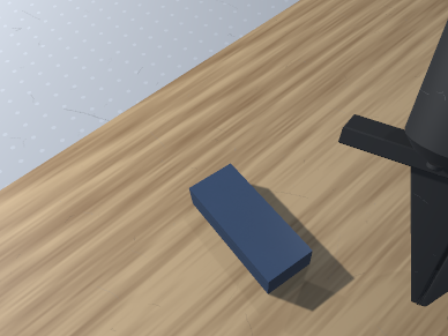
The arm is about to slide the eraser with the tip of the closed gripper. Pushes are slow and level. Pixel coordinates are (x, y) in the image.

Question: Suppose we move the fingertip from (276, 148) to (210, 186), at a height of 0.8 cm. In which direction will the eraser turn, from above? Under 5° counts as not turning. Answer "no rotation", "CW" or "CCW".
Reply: CCW
